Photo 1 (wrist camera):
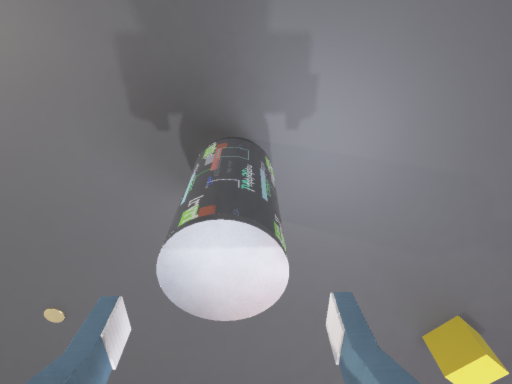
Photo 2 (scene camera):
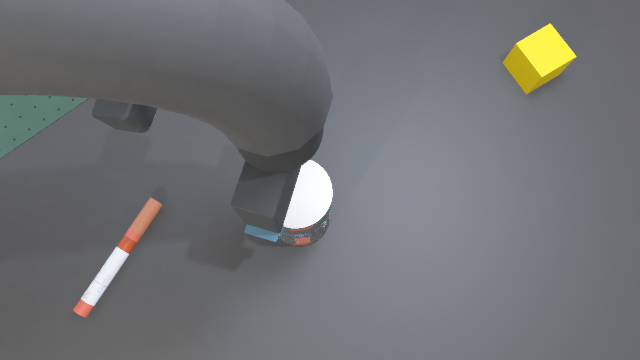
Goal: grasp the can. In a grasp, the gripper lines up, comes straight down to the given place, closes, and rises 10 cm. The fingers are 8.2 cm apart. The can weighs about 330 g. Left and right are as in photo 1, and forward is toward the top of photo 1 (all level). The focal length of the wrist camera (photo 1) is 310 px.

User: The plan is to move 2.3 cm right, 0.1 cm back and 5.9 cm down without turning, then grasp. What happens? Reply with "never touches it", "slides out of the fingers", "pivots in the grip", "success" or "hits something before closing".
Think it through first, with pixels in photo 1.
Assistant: Open fingertips: (203, 230) and (344, 228)
Their height above the table: 9.1 cm
Way in: a finger hits the can at (197, 280).
Answer: hits something before closing
